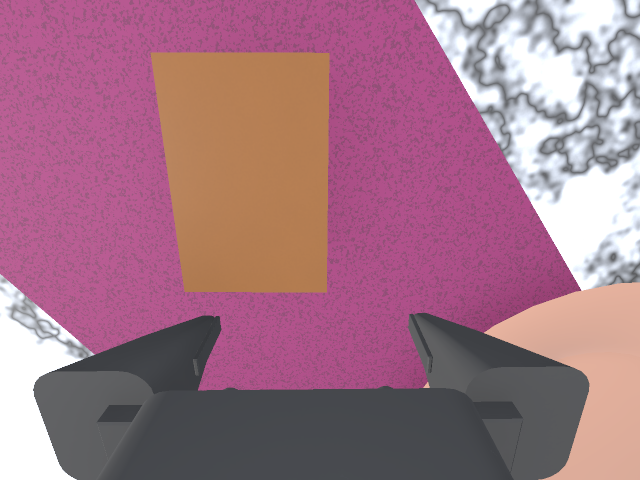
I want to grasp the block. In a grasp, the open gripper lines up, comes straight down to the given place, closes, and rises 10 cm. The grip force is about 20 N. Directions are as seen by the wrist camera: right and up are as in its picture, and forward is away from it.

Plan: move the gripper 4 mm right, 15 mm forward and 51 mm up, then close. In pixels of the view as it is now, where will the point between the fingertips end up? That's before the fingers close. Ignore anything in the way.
[323, 192]

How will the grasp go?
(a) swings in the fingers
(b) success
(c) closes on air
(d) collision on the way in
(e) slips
d

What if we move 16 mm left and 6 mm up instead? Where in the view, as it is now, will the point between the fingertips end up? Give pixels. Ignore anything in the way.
[271, 305]

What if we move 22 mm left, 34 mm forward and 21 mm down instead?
[270, 349]

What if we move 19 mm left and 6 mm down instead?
[263, 337]

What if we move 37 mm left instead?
[216, 321]

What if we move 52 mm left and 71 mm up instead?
[177, 133]

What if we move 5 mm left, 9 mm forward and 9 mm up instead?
[301, 295]
